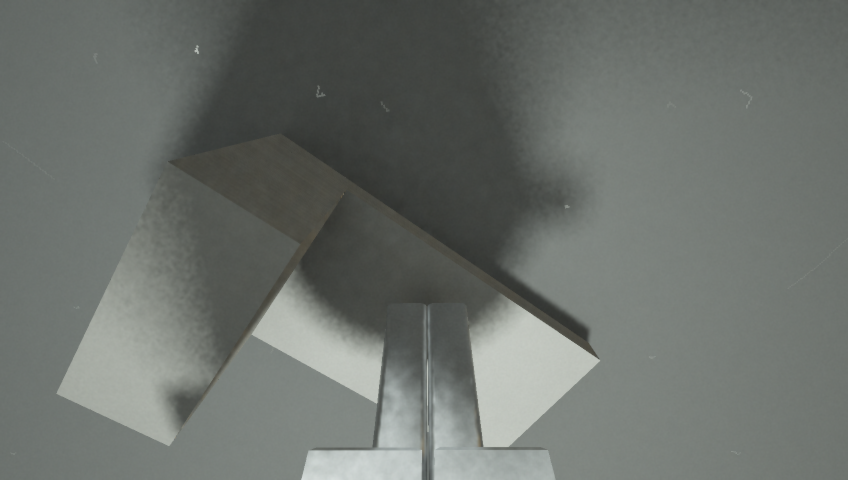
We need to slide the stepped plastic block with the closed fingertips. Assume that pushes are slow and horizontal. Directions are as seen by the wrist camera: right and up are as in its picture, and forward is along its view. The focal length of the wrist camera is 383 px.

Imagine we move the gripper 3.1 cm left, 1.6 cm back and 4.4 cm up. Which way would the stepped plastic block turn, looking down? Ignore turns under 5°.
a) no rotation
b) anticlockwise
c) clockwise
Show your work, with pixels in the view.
The push goes from (427, 318) to (292, 143).
In the view, it goes mostly up.
The center of mass is at (330, 303).
The push's line passes right of the center of mass.
Pushing up, right of the center of mass, turns it counterclockwise.
Answer: b
